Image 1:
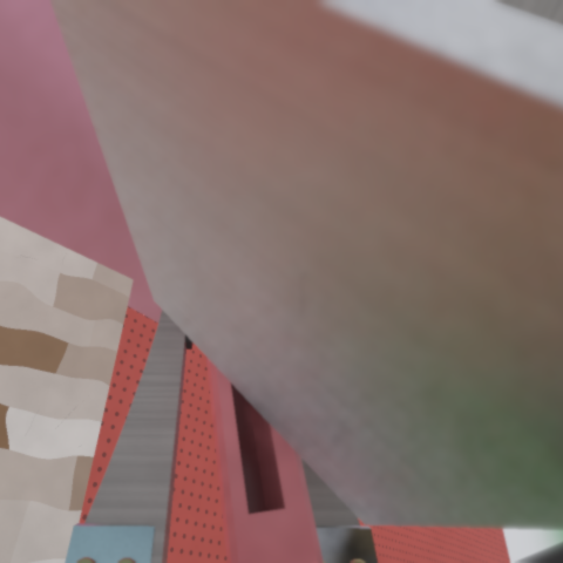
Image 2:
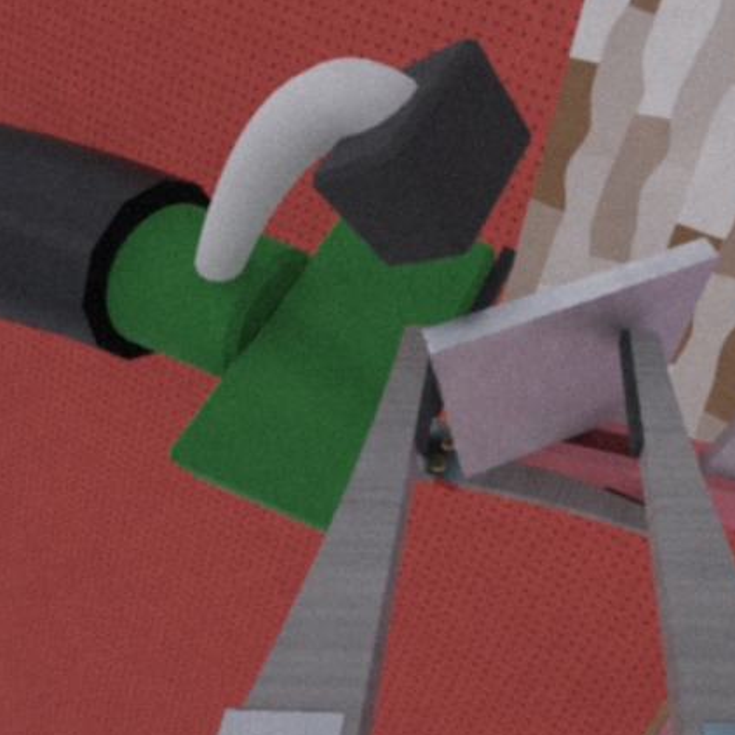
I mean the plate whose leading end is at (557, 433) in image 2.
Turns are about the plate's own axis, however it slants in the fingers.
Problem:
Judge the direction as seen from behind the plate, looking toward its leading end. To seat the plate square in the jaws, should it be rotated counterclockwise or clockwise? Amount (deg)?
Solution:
24° clockwise
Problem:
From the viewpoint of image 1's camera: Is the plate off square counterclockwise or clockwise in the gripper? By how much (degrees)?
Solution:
24° counterclockwise
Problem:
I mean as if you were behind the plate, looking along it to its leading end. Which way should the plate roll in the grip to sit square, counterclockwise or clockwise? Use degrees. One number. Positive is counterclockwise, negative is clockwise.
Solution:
-24
